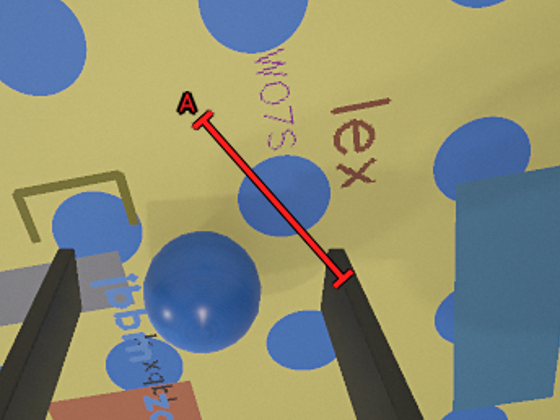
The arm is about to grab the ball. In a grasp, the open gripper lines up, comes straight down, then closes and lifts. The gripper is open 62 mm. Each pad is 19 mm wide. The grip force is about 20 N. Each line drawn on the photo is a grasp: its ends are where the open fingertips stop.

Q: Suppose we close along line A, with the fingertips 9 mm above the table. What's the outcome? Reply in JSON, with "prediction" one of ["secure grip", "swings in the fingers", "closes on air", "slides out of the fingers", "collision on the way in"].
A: {"prediction": "closes on air"}
